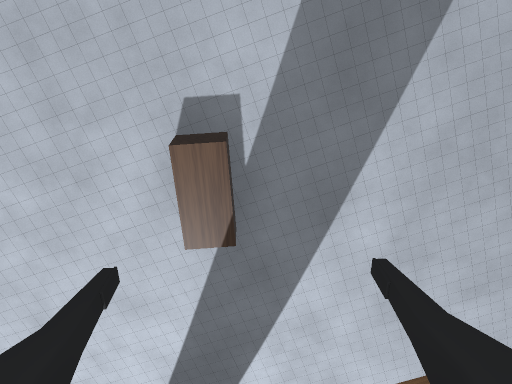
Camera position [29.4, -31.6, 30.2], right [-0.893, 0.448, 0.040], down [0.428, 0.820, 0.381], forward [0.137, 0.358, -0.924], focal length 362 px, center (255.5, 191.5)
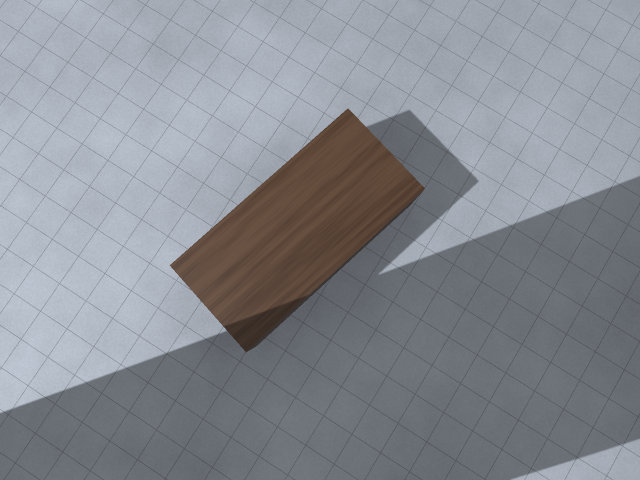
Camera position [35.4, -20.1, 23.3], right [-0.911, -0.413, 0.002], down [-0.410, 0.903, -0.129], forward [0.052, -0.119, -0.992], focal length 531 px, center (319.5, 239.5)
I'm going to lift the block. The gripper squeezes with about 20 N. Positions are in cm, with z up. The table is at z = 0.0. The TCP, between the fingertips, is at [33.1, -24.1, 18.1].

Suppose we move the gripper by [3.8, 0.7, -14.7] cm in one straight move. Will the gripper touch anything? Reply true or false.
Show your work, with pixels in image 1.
Path of the gripper's tip: [246, 269] to [205, 187]
Height above the table: 18.1 cm to 3.4 cm
Nothing is in the way.
Answer: false
